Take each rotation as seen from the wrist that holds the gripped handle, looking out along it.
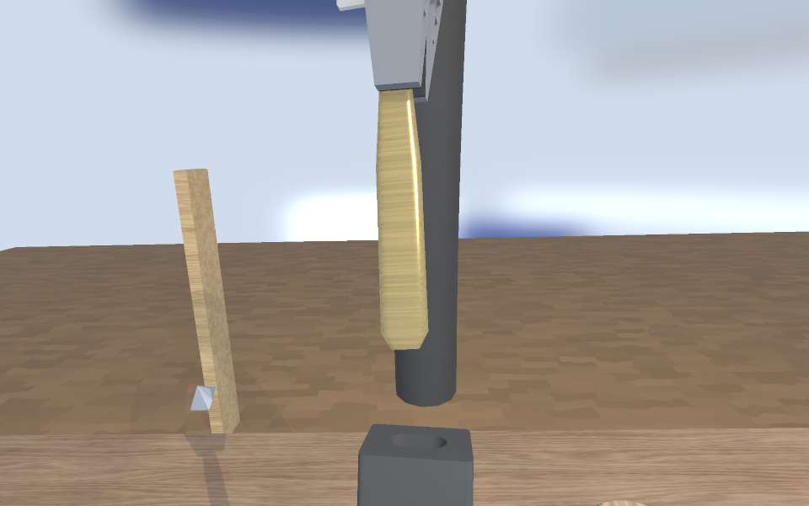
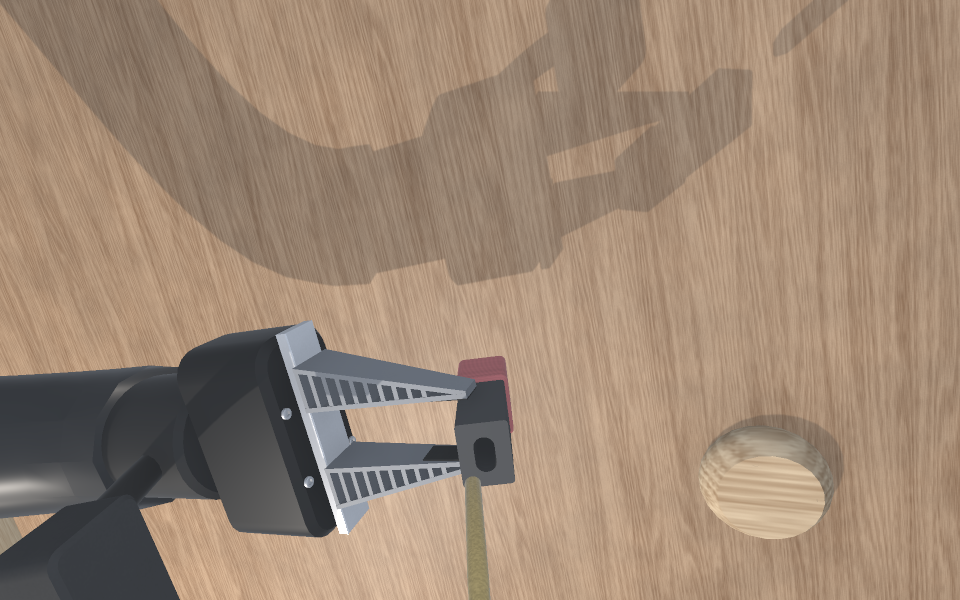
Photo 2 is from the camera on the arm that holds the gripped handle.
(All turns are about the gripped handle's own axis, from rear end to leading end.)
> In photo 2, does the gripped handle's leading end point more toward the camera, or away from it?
Away
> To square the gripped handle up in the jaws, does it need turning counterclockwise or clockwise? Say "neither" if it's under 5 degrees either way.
neither
